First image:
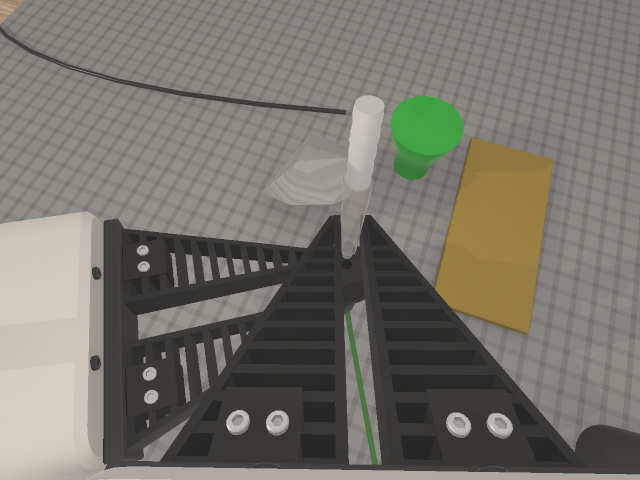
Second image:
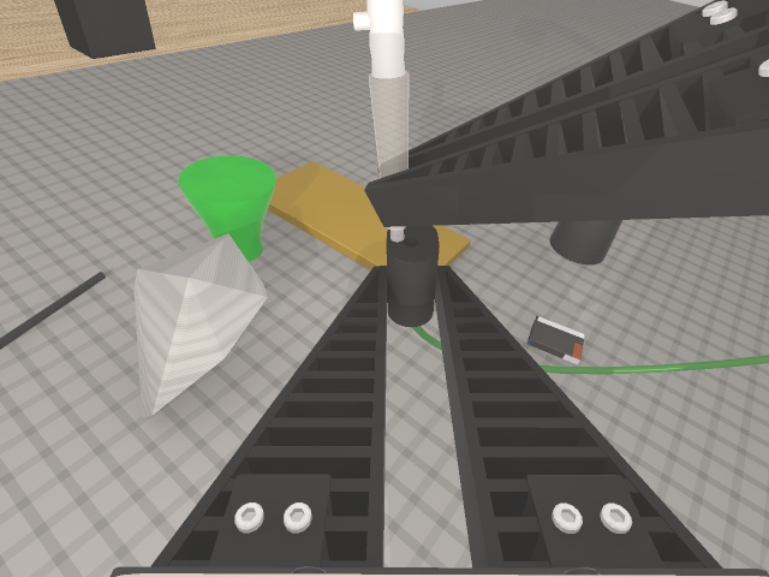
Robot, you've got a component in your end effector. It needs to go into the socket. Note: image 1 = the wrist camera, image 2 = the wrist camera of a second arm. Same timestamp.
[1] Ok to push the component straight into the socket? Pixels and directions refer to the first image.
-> Not yet. Tilt the component's back end 2° to the left and 4° toward the viewer, pivoting on its tip. Shift the component 4.4 mm toward the viewer. Then slide it straight in.
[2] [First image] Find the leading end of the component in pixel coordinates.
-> (347, 254)
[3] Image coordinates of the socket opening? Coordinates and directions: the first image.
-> (347, 264)
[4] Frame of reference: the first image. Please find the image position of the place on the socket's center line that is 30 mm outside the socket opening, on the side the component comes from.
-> (349, 228)
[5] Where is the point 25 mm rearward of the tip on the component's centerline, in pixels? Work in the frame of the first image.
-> (352, 221)
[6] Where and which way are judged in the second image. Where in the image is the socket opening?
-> (411, 241)
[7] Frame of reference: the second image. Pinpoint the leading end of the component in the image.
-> (397, 238)
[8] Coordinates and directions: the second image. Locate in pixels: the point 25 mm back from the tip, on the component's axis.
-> (393, 161)
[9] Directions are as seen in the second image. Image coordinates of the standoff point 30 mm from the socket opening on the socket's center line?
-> (414, 150)
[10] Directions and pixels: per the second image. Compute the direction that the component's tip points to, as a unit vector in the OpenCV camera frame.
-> [0.06, 0.77, 0.64]
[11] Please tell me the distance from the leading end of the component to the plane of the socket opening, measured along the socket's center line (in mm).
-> 0.3 mm
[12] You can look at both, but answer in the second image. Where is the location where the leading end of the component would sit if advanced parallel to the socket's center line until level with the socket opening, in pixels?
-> (397, 239)
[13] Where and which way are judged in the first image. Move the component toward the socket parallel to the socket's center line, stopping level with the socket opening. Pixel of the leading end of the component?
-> (347, 255)
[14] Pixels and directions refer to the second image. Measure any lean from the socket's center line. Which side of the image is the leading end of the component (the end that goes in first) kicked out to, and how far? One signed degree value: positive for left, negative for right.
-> -3°
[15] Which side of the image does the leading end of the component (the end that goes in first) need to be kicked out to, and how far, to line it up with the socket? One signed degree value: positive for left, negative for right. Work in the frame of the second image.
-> 3°
